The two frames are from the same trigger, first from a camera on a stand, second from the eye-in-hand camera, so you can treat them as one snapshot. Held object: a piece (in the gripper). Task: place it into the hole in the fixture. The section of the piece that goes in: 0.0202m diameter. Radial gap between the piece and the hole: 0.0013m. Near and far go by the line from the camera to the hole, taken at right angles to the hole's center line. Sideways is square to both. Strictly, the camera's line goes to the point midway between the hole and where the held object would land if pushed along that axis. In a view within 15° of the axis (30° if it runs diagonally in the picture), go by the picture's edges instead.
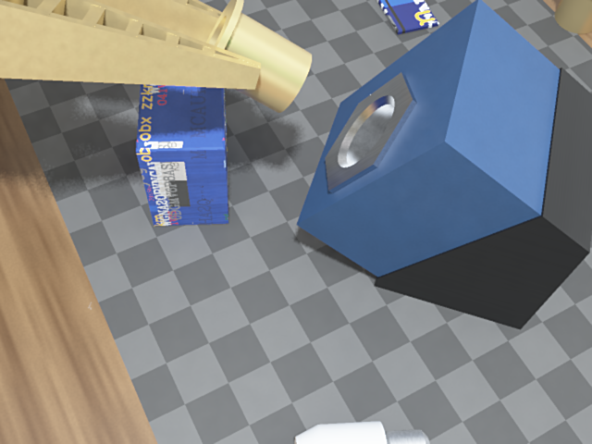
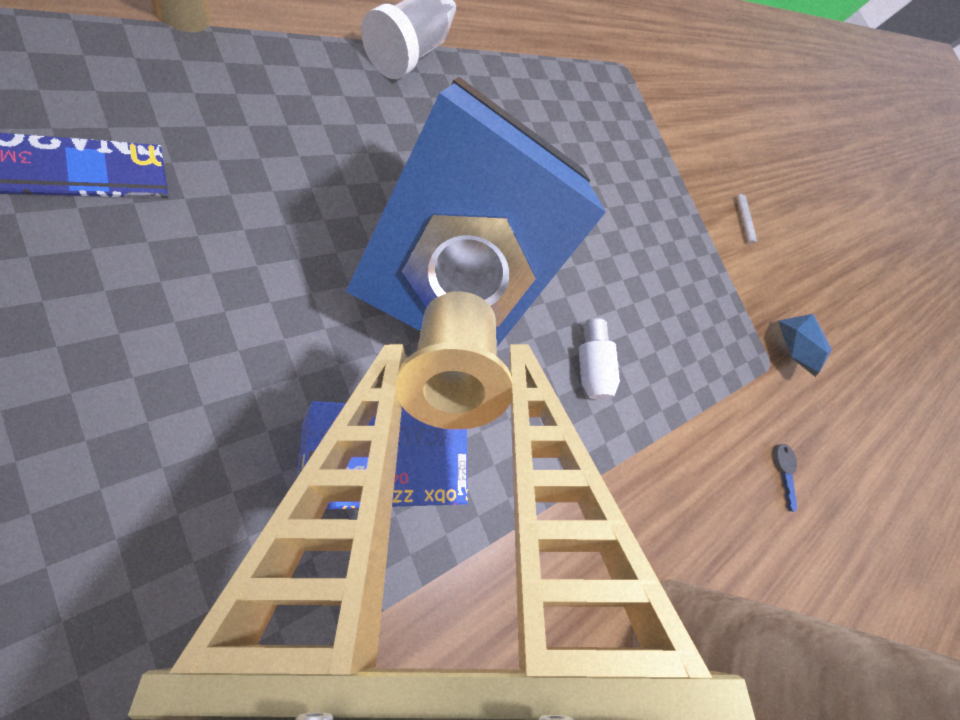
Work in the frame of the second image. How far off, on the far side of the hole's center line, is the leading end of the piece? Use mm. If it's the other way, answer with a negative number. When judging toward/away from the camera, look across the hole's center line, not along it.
1
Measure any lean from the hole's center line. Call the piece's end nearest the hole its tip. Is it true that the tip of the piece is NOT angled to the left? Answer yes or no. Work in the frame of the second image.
no
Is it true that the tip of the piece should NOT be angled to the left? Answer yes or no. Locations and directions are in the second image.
yes
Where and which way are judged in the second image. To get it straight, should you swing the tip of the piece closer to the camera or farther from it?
farther
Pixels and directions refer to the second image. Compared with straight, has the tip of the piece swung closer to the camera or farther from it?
closer
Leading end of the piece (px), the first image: (293, 82)
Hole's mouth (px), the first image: (365, 131)
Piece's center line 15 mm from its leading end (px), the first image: (250, 58)
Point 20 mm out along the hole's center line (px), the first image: (315, 94)
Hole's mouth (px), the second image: (468, 275)
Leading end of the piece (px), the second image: (459, 322)
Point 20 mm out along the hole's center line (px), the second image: (463, 305)
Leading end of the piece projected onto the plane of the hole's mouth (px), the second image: (467, 278)
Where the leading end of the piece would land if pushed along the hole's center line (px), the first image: (362, 133)
